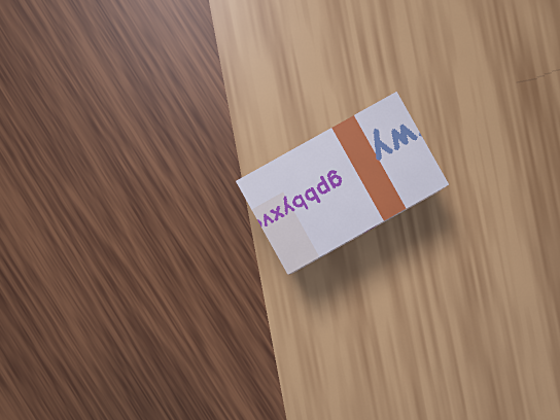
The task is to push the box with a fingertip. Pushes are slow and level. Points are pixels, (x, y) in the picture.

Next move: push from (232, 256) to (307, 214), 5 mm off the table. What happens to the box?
It slides along with almost no turn.
